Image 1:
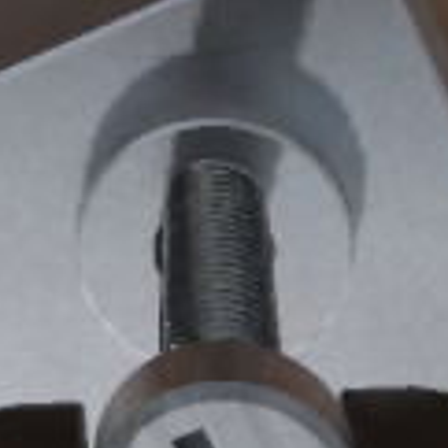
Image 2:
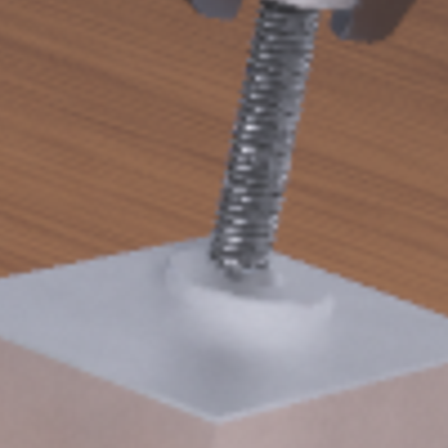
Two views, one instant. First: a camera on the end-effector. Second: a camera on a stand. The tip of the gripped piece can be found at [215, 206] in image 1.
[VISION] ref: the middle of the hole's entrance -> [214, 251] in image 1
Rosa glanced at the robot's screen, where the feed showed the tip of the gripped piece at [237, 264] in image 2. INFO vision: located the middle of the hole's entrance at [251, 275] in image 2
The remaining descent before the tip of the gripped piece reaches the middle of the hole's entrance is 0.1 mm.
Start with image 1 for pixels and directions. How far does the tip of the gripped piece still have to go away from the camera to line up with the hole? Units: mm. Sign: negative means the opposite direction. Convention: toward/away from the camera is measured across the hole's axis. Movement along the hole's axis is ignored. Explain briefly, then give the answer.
Image 1: tip at [215, 206], hole at [214, 251]
Image 2: tip at [237, 264], hole at [251, 275]
Let g be the gap along the axis, d the offset away from image 1's camera, and s the offset to the right in image 1
s ≈ 0.2 mm
In image 1 it looks -3.2 mm out along the axis: 0.43 g + 0.9 d = -3.2
In image 2 it looks 1.0 mm out along the axis: 0.96 g - 0.22 d + 0.15 s = 1.0
Solving: g = 0.2 mm, d = -3.6 mm
Answer: 3.6
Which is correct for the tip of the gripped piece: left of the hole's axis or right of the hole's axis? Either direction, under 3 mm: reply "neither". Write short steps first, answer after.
Tip at [215, 206], hole at [214, 251]
Gap along the axis ≈ 0.1 mm
Pushed straight in, it lands at [215, 205]
Its miss has a component of 2.5 px right
Scale that way ≈ 13.66 px/mm
Offset = 2.5 / 13.66 = 0.2 mm
Answer: neither
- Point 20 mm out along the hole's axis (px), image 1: [218, 387]
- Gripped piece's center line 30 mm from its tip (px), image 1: [222, 416]
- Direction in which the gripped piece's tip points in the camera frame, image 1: [0.07, -0.26, 0.96]
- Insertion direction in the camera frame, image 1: [0.07, -0.26, 0.96]
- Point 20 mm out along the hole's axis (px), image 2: [283, 117]
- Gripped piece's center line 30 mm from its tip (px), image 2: [285, 28]
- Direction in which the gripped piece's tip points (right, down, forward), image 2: [-0.21, 0.96, 0.17]
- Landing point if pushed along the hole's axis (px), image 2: [237, 265]
